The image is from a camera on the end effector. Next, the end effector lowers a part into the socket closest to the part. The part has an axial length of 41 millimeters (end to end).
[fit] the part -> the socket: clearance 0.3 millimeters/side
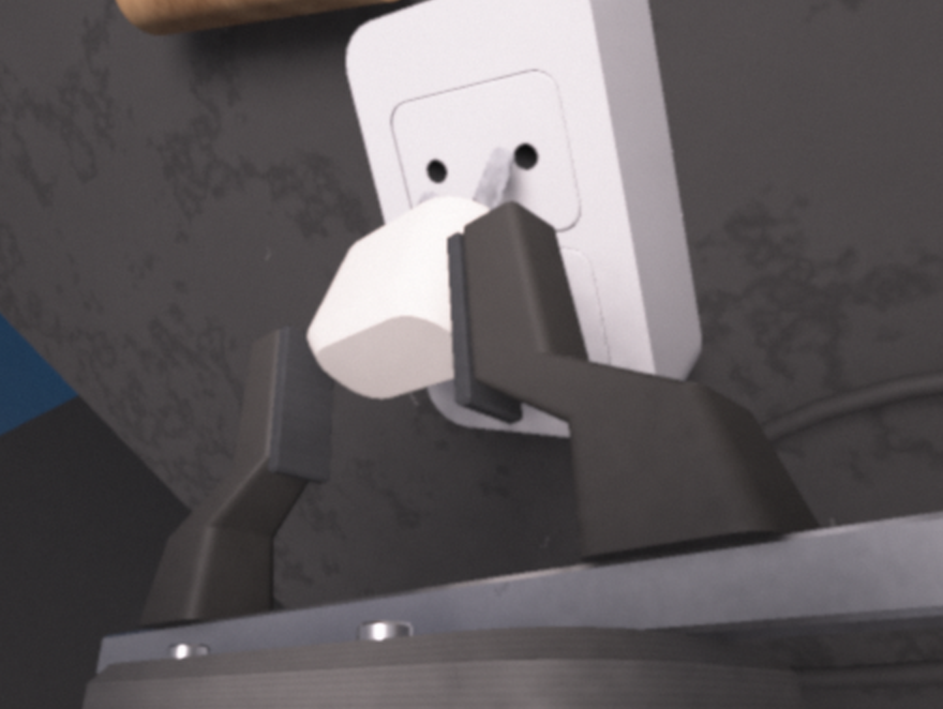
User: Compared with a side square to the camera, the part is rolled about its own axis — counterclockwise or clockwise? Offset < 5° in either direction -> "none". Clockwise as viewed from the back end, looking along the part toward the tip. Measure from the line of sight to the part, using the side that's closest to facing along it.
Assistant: clockwise

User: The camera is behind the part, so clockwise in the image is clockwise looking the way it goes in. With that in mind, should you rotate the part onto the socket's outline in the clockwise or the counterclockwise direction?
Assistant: Rotate it in the clockwise direction.

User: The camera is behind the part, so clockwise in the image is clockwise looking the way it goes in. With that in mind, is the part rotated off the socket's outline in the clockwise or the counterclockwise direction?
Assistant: It's rotated off in the counterclockwise direction.

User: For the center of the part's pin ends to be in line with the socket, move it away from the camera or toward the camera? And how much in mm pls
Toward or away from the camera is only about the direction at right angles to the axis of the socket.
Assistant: toward, 2.0 mm

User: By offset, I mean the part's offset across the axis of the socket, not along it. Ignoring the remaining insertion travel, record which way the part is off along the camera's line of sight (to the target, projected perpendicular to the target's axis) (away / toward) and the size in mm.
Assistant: Away, 2.0 mm

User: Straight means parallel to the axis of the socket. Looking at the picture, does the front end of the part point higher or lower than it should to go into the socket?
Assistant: higher

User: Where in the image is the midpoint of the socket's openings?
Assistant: (479, 164)

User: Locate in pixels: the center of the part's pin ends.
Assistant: (465, 177)

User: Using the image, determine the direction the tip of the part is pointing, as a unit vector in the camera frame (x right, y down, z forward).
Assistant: [0.34, -0.73, 0.59]

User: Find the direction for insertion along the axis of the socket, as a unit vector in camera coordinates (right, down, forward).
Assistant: [0.58, -0.32, 0.75]

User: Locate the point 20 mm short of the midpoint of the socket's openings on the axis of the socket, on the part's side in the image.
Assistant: (420, 190)

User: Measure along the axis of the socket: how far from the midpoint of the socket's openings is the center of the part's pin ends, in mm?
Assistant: 2.9 mm

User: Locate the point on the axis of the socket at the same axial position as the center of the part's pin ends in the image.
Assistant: (471, 167)

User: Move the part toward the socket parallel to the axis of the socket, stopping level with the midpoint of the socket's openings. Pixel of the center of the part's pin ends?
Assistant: (473, 174)
